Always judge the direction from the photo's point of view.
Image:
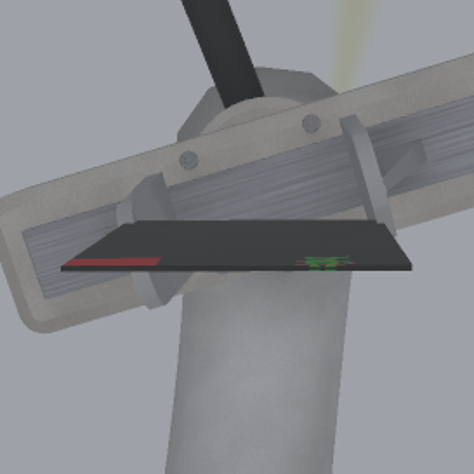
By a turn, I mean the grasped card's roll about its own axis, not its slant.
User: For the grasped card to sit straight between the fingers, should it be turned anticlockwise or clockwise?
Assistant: Anticlockwise
